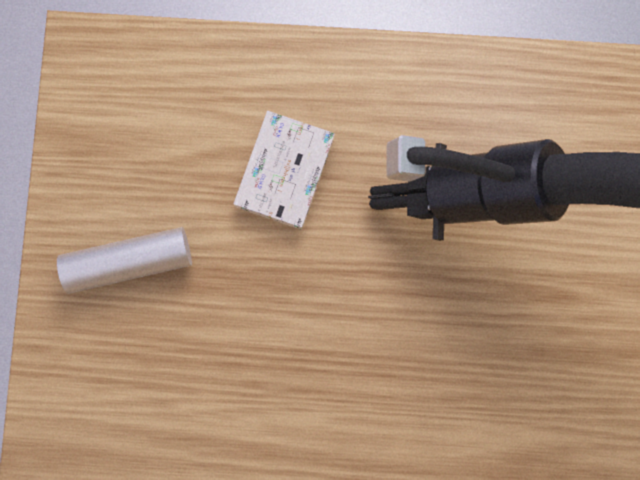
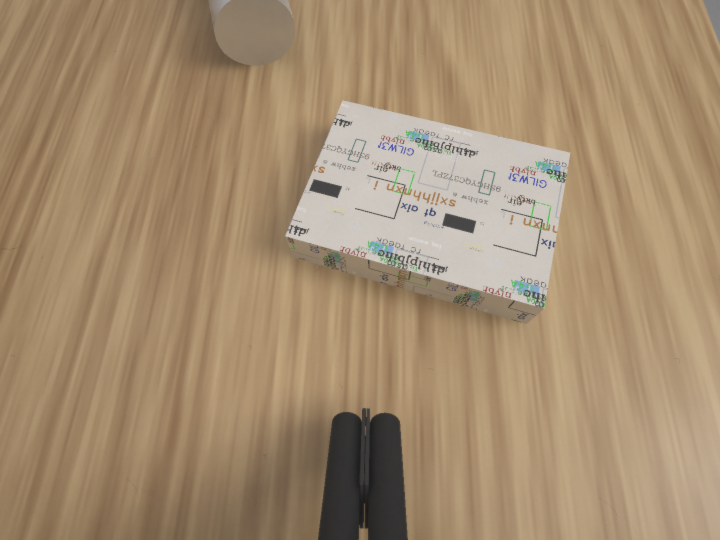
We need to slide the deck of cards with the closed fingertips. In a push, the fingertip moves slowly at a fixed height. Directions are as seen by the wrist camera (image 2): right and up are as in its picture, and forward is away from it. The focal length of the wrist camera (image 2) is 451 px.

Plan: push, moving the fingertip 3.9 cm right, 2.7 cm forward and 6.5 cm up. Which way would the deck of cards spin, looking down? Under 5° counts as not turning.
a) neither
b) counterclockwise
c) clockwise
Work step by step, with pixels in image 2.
The push goes from (366, 428) to (468, 233).
In image 2, it goes mostly up.
The center of mass is at (429, 205). Projected to the push's height, it's at (431, 198).
The push's line passes right of the center of mass.
Pushing up, right of the center of mass, turns it counterclockwise.
Answer: b

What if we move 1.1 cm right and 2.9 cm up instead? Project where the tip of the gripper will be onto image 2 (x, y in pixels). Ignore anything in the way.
(399, 338)

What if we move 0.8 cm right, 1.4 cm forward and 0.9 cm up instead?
(387, 390)
